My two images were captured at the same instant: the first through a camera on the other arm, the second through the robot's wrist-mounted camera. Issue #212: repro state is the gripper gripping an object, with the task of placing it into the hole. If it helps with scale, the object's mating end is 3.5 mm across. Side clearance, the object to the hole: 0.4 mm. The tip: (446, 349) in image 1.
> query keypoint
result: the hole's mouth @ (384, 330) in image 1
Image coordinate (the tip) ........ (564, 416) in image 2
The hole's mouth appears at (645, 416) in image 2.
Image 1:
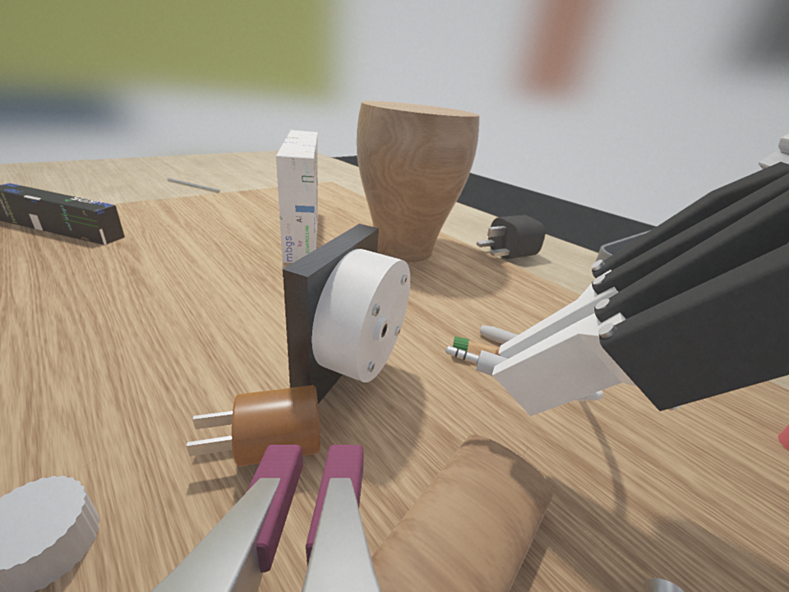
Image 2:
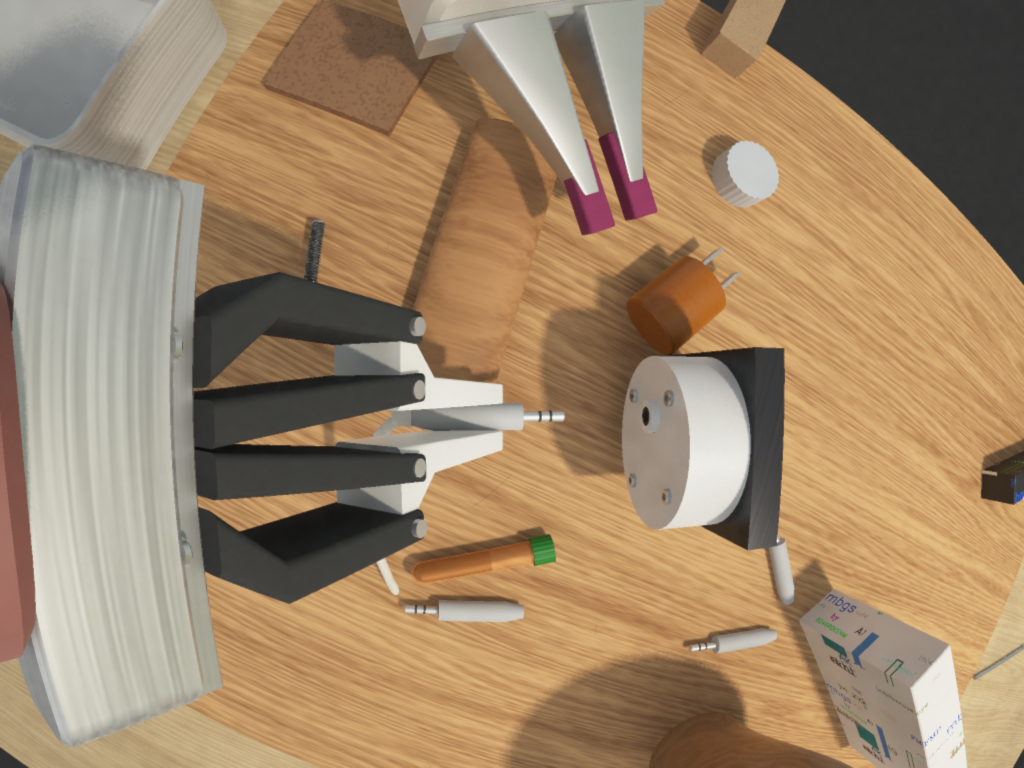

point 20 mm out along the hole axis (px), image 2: (589, 417)
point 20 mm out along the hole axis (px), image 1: (426, 344)
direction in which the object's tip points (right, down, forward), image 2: [0.99, 0.00, 0.15]
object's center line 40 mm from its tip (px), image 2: (439, 417)
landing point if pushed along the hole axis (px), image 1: (384, 328)
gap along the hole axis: 29.1 mm
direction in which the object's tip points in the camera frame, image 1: [-0.92, -0.27, 0.29]

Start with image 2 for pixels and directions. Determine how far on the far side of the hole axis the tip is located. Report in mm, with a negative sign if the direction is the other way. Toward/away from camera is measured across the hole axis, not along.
-1.3

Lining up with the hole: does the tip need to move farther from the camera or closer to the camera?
farther
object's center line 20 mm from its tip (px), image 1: (493, 365)

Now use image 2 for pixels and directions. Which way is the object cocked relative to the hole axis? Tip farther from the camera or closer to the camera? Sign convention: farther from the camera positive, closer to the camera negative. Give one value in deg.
0
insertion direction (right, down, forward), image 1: [-0.92, -0.27, 0.29]
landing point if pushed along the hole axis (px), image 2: (647, 414)
